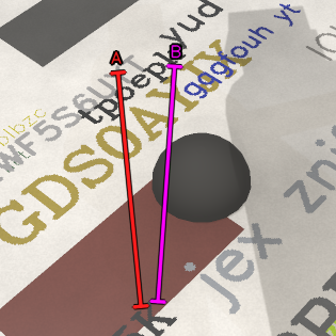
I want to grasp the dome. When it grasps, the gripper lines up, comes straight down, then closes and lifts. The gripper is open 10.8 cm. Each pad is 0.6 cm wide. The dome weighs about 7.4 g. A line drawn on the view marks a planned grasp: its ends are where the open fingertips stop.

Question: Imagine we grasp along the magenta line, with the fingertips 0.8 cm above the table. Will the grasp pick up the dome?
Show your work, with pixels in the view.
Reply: Open fingertips: (157, 301) and (174, 66)
Way in: clear.
The fingers overlap it by 0.8 cm from their tips.
They meet a corner or a slope.
That's too steep for friction to hold.
Answer: No
